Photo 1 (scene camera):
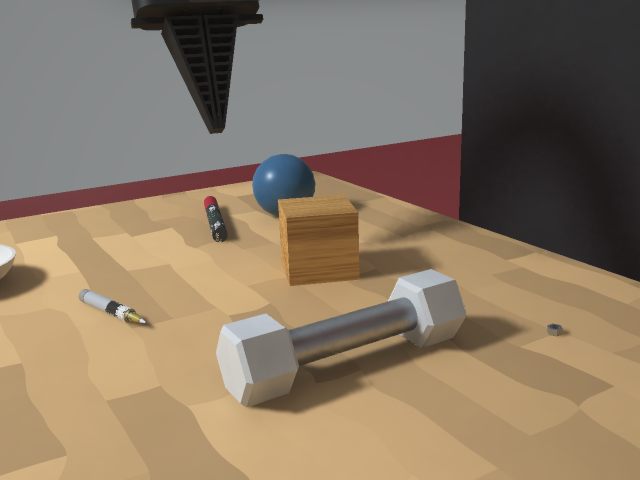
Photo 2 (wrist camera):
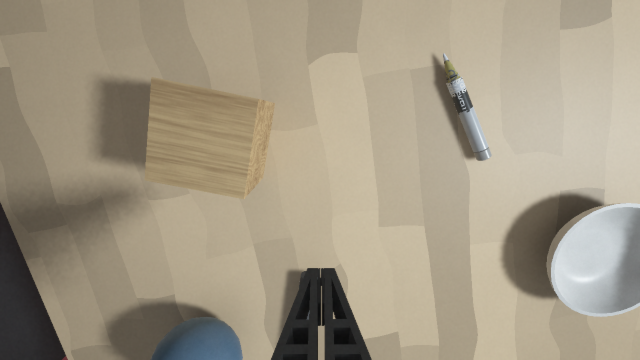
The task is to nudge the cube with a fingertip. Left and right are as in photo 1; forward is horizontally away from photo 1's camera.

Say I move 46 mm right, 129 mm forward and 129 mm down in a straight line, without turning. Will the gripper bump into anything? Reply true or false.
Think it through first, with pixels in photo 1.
Path of the gripper's tip: (217, 130) to (282, 224)
Height above the table: 128 mm to 0 mm
After 151 mm, a finger hits the ball at (277, 173).
Answer: true
